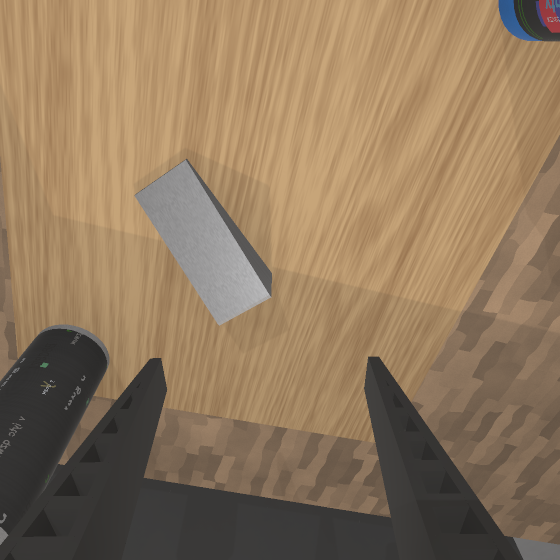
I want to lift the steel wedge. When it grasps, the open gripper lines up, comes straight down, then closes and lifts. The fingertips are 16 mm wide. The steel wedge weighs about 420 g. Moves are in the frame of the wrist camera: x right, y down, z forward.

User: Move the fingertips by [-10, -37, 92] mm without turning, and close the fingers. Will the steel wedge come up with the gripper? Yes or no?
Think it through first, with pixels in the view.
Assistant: Open fingertips: [189, 279] and [318, 278]
Their height above the table: 18 mm
Way in: a finger hits the steel wedge at [189, 280].
Answer: No

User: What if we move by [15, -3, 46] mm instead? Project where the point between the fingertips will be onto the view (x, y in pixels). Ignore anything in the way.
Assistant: [299, 345]
